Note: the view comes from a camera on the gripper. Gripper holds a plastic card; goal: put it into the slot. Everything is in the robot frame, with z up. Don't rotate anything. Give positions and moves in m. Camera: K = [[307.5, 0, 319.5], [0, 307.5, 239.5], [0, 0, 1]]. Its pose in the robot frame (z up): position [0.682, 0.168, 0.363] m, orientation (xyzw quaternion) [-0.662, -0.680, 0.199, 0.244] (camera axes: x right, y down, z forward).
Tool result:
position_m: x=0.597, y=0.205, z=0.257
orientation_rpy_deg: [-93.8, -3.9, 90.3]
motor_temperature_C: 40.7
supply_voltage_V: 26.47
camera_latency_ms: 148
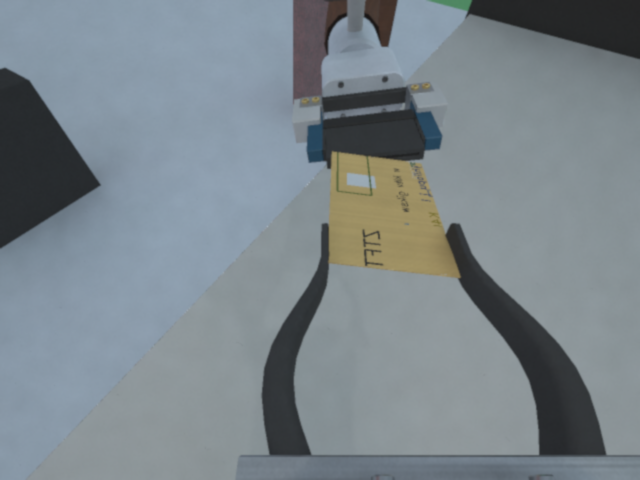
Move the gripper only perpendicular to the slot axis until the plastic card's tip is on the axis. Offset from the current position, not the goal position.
x=0.001, y=0.002, z=-0.008
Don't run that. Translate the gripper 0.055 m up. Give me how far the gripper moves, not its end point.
x=0.000, y=0.000, z=0.055
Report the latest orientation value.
[-93.8, -3.9, 90.3]
